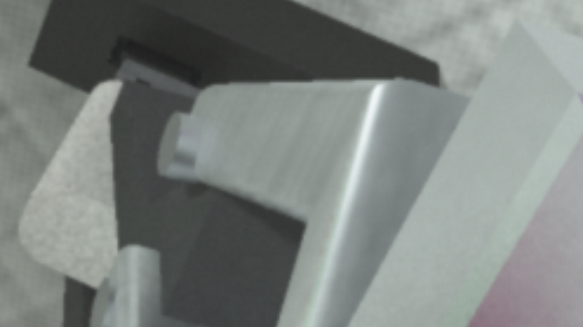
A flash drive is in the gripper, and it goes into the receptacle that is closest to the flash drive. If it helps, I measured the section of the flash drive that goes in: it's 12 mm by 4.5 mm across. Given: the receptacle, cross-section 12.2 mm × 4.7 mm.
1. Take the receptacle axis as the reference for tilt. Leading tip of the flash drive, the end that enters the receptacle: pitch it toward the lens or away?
Toward the lens
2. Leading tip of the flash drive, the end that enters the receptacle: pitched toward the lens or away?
Away
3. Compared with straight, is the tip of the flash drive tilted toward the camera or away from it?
The tip is tilted 9° away from the camera.
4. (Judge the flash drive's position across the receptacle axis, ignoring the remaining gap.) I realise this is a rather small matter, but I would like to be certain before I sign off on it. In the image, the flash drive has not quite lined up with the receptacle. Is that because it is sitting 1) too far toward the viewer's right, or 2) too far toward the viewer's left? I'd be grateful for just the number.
1
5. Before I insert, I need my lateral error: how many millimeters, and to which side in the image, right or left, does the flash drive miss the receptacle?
2 mm, right
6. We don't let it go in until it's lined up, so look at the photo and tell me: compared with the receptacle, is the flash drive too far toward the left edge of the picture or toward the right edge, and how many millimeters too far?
Toward the right edge, 2 mm
